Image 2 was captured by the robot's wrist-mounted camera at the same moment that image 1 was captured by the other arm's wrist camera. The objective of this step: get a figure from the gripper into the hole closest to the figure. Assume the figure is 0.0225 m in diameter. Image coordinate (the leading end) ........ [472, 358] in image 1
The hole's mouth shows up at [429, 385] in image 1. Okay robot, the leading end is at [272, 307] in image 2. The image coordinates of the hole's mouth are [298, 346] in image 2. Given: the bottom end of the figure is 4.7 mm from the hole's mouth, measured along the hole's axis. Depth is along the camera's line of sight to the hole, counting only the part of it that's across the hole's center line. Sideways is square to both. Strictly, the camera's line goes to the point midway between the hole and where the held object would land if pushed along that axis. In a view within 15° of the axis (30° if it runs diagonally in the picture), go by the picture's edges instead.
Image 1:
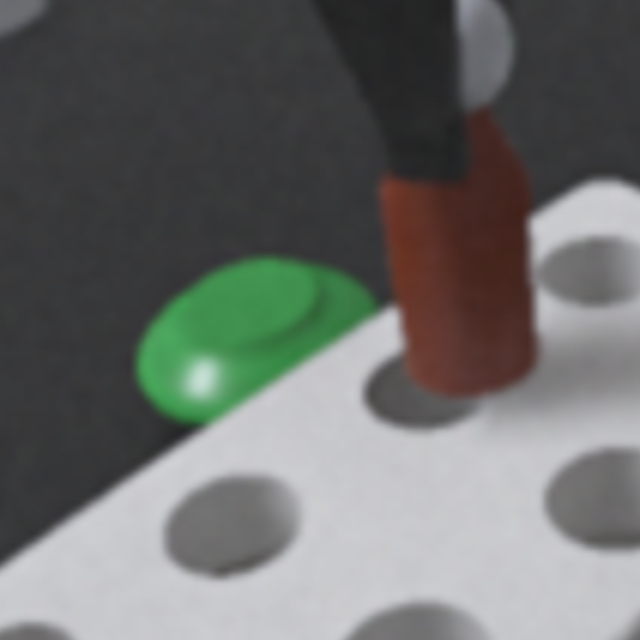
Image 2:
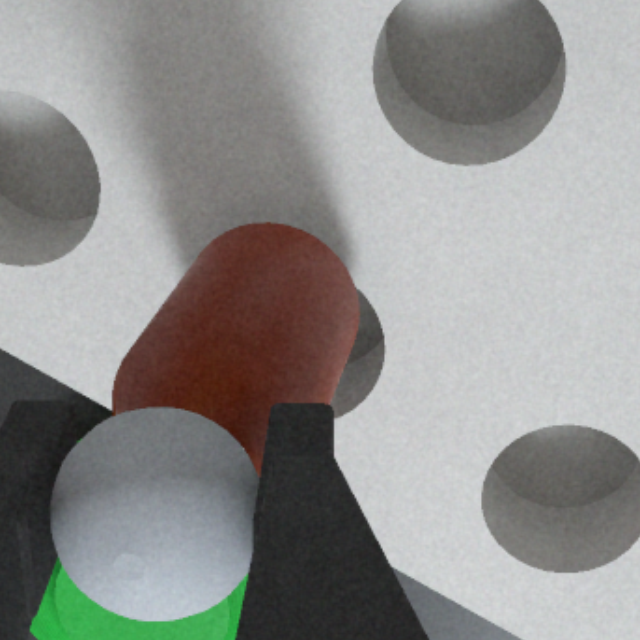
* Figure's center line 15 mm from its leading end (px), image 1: [464, 282]
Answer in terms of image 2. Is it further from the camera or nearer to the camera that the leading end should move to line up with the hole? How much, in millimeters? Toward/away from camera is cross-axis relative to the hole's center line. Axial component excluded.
Further, 5.8 mm
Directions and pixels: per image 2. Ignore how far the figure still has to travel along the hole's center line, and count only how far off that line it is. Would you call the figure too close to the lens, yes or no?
Yes
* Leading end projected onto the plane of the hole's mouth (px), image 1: [475, 379]
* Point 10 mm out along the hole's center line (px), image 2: [286, 377]
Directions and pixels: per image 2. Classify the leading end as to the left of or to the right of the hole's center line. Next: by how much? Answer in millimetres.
Left, 4.9 mm
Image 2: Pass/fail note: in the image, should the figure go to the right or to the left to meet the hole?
To the right
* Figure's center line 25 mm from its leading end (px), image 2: [229, 385]
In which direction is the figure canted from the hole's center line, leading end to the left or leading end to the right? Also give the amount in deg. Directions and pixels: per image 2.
Right, 2 degrees
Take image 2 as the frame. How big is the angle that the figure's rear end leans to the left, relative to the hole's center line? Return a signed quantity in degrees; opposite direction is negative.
2
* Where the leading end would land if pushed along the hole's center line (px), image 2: [277, 293]
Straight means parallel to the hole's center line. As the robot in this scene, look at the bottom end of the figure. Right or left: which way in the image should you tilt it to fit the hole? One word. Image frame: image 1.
right
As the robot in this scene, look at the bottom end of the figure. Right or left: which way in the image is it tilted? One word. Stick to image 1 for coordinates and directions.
left
